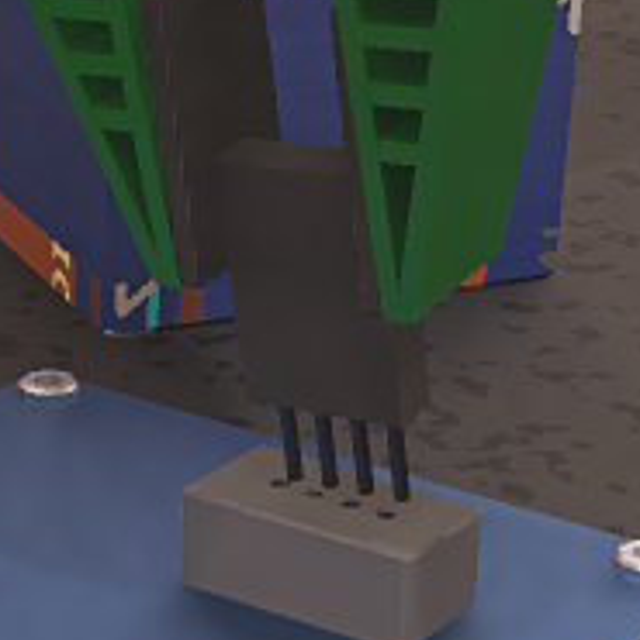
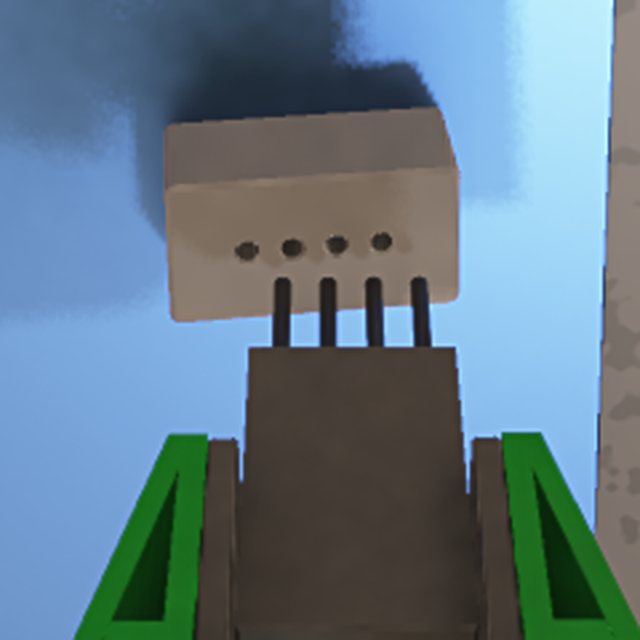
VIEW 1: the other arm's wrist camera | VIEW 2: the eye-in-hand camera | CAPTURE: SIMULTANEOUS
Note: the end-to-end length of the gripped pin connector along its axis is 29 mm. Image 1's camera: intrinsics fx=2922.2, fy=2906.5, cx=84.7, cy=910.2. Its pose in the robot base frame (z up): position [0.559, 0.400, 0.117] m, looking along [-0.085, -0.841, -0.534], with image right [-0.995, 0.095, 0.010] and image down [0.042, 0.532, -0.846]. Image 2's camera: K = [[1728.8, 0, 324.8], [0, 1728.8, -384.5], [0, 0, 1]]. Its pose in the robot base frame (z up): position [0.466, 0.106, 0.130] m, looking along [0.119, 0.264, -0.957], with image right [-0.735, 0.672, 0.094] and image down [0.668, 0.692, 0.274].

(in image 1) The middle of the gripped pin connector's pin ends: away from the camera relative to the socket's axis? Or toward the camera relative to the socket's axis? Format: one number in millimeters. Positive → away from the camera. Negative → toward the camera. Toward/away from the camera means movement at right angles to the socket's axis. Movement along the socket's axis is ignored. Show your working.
Image 1: leading end at [348, 488], socket at [332, 497]
Image 2: leading end at [350, 283], socket at [315, 248]
Let g be the gap along the axis, d the offset away from image 1's camera, and s the offset to the right in image 1
s ≈ 1.3 mm
In image 1 it looks 0.9 mm out along the axis: 0.91 g + 0.41 d = 0.9
In image 2 it looks 2.9 mm out along the axis: 0.59 g - 0.73 d - 0.33 s = 2.9
Solving: g = 2.2 mm, d = -2.8 mm
=> -2.8
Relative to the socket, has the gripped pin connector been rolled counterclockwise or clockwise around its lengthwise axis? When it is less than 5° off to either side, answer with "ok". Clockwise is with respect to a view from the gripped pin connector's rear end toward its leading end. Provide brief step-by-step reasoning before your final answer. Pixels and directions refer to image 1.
Across its leading end, its midline runs from [289, 476] to [408, 499]
Matched to the socket, that would run from [289, 476] to [408, 499]
So it's rolled about 0°
=> ok
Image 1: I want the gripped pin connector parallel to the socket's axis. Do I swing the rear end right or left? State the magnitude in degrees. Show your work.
Leading end at [348, 488]
20 mm back along its center line: [321, 267]
If it were straight, that would be at [362, 258]
The difference has a component of 40.4 px left
At about 12.57 px/mm, that's 40.4 / 12.57 = 3.2 mm
Its rear end leans asin(3.2 / 20) = 9° that way, so its leading end points right
=> right, 9°
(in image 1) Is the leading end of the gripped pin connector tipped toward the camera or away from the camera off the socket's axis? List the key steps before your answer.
If it were straight, the gripped pin connector would be seen about 66° from end-on
It's seen about 62° from end-on
Its rear end leans 66 - 62 = 4° toward the camera, so its leading end points away from the camera
=> away
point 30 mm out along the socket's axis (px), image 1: [353, 151]
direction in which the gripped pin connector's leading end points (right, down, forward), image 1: [0.16, 0.80, 0.58]
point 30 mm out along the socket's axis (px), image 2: [358, 553]
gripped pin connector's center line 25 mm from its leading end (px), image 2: [355, 585]
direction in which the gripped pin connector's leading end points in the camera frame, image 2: [0.00, -0.42, 0.91]
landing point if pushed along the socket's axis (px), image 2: [347, 265]
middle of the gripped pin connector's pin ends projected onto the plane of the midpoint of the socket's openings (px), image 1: [346, 512]
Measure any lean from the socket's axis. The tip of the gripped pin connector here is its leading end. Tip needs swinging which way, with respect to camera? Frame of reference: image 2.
Away from the camera.
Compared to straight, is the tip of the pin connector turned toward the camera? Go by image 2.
Yes
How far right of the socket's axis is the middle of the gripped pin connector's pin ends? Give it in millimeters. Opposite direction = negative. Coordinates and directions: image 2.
2.3
